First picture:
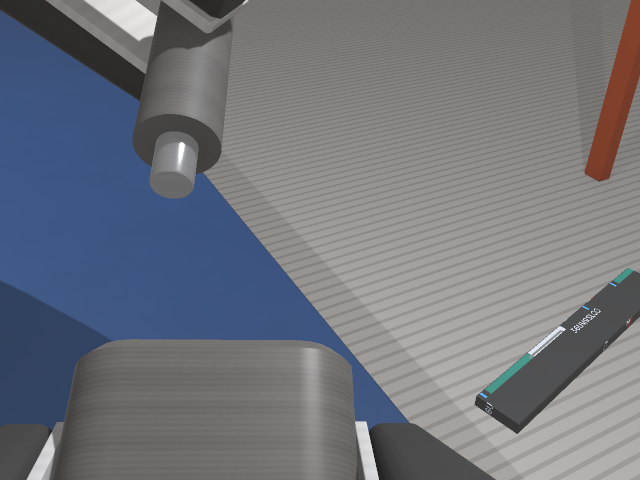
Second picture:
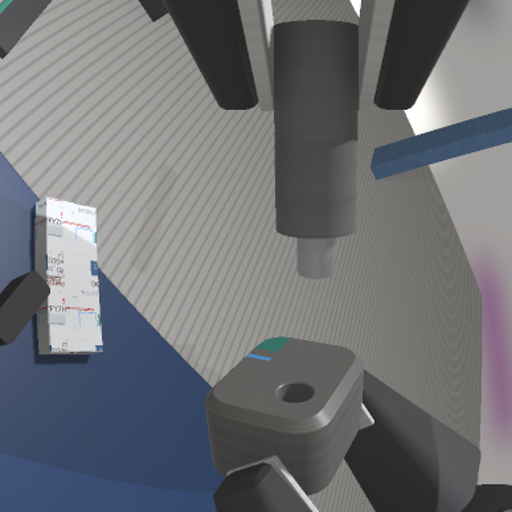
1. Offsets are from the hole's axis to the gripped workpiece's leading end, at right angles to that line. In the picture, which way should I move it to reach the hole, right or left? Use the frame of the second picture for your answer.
left
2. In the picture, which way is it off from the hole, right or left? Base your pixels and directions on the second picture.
right
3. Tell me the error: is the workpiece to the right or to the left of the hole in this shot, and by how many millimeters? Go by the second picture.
To the right, 4 millimeters
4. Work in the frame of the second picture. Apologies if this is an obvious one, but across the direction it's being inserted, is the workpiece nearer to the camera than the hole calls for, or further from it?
nearer
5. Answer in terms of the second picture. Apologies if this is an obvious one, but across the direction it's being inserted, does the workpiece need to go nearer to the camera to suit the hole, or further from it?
further
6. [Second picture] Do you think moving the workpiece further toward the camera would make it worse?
Yes
